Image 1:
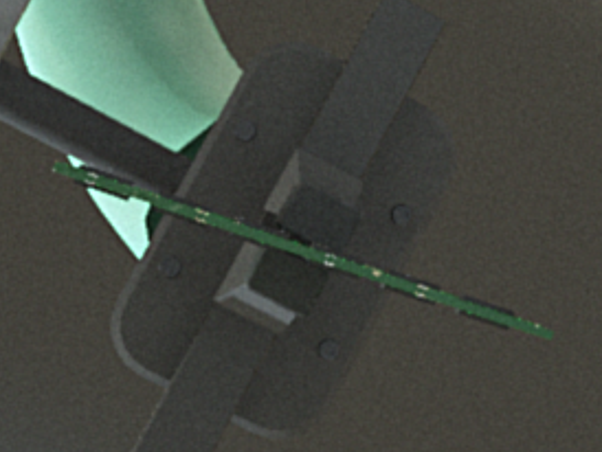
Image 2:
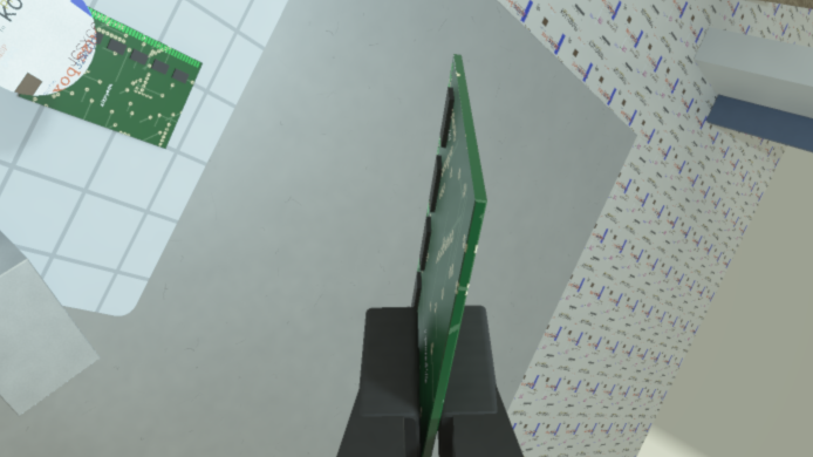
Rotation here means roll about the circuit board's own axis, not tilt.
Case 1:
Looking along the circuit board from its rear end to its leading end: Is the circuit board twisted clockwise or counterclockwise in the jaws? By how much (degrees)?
clockwise, 9°

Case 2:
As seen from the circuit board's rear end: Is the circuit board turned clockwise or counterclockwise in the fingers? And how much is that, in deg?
clockwise, 9°

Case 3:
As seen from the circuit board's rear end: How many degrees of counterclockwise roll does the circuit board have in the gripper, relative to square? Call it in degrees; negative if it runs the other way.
-9

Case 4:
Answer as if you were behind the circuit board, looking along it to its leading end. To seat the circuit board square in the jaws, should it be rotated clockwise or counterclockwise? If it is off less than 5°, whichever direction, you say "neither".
counterclockwise
